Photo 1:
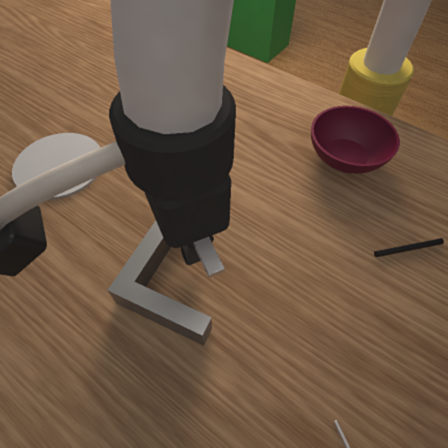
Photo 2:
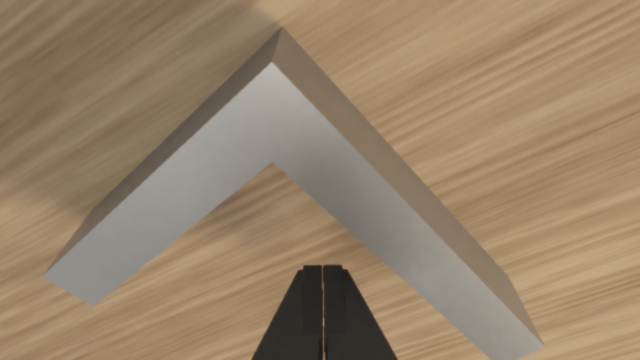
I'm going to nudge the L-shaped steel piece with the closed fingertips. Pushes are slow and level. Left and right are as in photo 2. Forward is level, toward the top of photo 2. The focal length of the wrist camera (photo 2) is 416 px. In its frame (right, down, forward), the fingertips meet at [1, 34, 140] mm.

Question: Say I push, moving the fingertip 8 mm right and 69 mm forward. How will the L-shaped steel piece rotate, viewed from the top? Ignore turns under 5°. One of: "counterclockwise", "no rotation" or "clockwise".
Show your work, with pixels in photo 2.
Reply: The push goes from [322, 282] to [358, 83].
In photo 2, it goes mostly up.
The center of mass is at [317, 208].
The push's line passes right of the center of mass.
Pushing up, right of the center of mass, turns it counterclockwise.
Answer: counterclockwise
